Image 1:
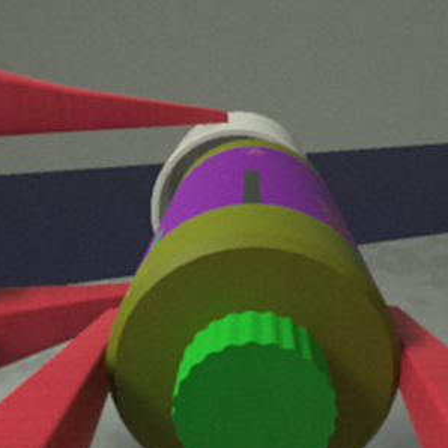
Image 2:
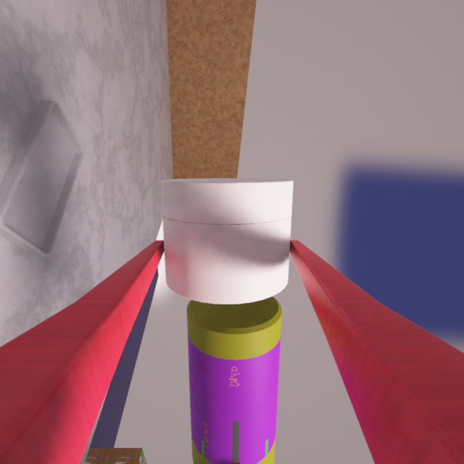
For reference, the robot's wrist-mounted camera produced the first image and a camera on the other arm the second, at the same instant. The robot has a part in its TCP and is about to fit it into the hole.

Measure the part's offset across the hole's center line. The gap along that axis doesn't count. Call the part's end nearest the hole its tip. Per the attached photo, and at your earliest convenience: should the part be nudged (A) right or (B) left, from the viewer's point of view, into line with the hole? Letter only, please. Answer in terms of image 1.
B

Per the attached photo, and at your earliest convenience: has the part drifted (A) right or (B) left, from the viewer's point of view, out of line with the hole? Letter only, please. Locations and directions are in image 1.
A

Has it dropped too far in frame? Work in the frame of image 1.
No
